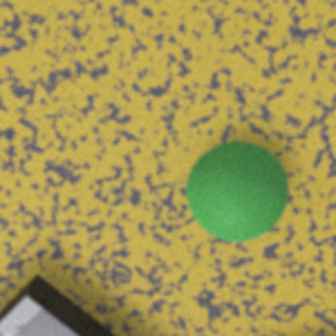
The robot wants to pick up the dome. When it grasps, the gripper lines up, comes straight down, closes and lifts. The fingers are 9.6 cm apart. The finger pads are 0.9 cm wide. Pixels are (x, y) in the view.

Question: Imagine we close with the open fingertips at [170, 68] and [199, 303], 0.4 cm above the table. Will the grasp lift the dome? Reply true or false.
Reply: false
